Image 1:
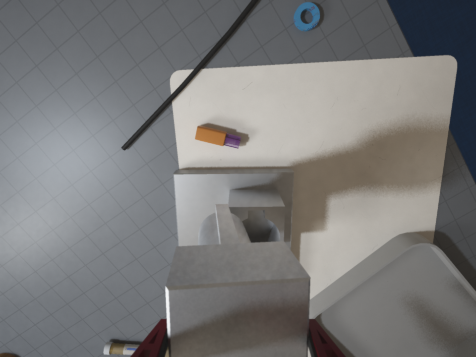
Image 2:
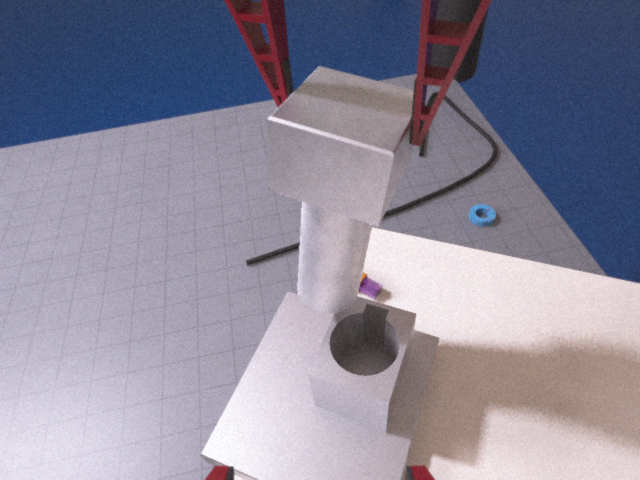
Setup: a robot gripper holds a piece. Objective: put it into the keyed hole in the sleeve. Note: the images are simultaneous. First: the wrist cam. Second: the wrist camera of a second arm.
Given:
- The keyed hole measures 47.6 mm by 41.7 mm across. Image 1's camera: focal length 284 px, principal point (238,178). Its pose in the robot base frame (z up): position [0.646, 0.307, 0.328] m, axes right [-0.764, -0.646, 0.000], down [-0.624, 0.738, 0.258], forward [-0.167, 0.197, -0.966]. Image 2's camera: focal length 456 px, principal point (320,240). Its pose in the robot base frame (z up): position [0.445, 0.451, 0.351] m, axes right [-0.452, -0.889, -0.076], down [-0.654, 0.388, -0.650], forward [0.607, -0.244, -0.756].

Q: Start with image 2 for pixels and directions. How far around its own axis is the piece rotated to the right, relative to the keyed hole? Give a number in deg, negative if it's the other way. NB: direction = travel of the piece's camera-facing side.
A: -1
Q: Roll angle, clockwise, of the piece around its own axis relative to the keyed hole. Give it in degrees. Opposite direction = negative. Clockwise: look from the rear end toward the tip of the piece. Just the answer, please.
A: 1
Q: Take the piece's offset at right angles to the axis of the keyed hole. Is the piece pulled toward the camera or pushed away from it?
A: pushed
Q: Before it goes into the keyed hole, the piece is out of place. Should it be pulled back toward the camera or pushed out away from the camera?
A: Pulled back
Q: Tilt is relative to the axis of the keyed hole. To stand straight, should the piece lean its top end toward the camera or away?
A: toward
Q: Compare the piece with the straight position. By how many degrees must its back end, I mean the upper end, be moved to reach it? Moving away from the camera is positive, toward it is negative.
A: -3°
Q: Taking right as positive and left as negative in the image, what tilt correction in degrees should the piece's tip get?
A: 8°
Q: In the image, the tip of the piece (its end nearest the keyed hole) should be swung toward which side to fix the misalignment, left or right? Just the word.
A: right
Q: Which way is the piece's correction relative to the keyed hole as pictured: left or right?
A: Right
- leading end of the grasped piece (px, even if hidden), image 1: (222,233)
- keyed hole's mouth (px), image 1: (256,239)
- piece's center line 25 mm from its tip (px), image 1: (223,245)
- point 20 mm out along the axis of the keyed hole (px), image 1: (257,250)
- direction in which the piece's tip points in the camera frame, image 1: [-0.11, -0.15, 0.98]
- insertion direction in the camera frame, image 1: [0.00, -0.26, 0.97]
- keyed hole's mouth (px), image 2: (364,342)
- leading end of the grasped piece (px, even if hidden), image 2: (327,289)
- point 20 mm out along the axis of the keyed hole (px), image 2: (364,325)
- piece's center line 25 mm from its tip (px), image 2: (331,261)
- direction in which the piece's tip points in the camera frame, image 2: [-0.07, 0.69, 0.72]
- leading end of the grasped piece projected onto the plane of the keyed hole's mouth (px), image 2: (329,307)
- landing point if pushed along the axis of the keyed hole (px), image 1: (223,222)
